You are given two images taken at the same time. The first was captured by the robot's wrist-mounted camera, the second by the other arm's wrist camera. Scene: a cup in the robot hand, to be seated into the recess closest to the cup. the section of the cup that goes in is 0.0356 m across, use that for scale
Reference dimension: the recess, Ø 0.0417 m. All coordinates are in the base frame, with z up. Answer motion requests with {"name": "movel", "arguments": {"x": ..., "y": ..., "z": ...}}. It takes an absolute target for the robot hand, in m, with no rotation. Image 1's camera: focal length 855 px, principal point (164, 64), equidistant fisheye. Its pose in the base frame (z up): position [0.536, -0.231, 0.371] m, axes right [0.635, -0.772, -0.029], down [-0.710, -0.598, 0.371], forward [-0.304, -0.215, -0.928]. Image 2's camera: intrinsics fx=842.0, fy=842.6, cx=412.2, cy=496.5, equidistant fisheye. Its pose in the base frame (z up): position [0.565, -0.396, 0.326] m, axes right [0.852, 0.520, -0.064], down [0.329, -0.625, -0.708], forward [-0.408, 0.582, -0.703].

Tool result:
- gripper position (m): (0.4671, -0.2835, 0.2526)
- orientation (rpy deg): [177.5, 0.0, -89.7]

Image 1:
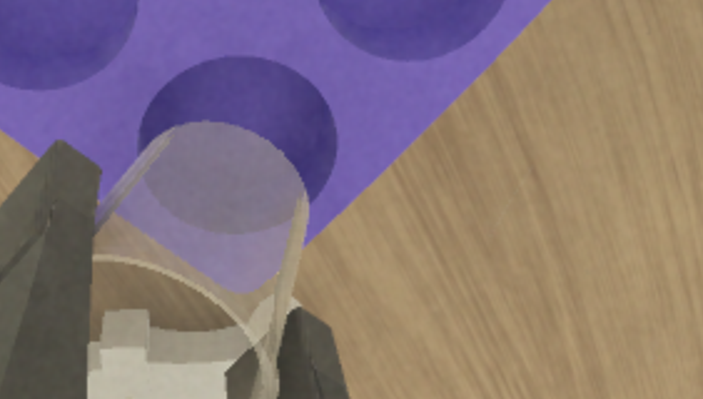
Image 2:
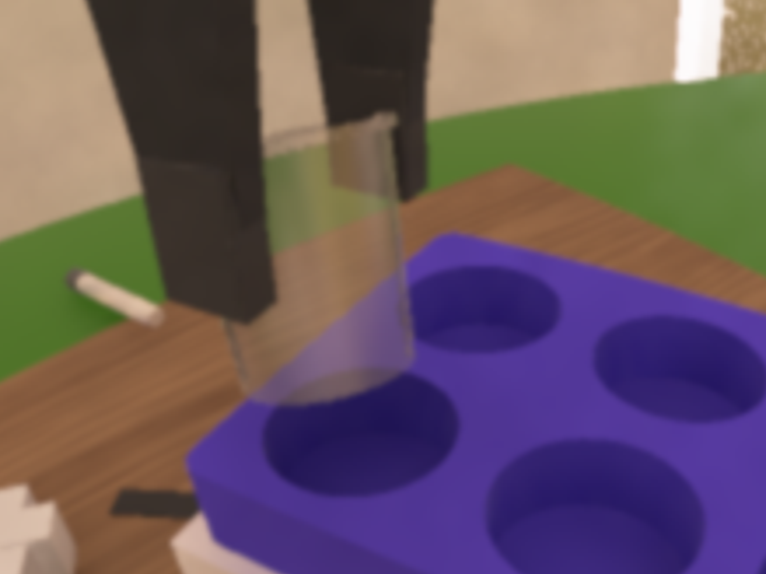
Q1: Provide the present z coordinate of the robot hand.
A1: 0.2526 m
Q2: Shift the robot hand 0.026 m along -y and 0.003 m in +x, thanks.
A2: {"name": "movel", "arguments": {"x": 0.4701, "y": -0.3095, "z": 0.2526}}
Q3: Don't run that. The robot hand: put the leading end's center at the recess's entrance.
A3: {"name": "movel", "arguments": {"x": 0.4734, "y": -0.2836, "z": 0.2396}}
